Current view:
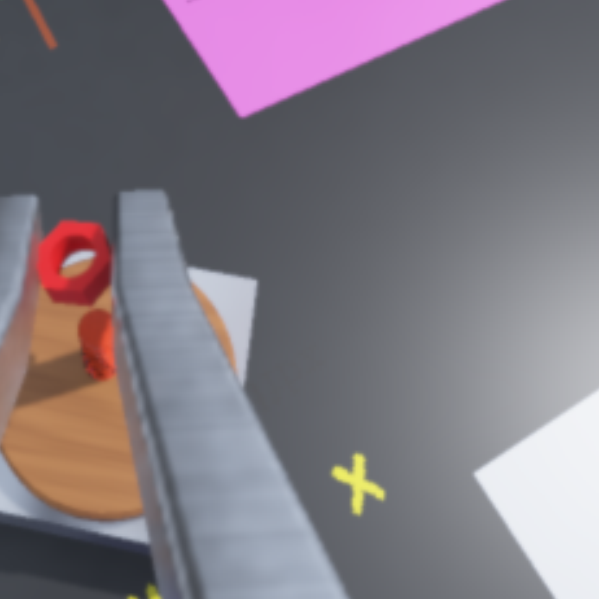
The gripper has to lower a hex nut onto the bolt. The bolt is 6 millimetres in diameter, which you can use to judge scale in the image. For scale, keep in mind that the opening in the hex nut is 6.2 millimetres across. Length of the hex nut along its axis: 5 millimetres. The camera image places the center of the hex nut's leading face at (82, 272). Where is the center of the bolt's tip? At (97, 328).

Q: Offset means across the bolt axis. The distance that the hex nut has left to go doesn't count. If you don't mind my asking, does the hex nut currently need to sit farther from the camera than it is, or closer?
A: closer
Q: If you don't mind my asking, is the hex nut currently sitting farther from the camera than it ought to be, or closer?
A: farther
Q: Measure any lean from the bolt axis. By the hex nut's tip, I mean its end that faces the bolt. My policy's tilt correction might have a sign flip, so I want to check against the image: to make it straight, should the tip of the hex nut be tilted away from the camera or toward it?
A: The tip should be tilted away from the camera.
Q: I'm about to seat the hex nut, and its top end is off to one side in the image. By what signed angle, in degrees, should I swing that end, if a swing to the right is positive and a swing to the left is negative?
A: 11°
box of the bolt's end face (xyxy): [77, 308, 116, 348]
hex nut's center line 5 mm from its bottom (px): (72, 255)
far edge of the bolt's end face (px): (93, 308)
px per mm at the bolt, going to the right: 6.9
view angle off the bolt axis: 18°
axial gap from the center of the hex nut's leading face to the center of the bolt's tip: 12 mm
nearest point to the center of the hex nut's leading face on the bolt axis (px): (92, 298)
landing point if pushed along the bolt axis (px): (87, 302)
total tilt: 13°
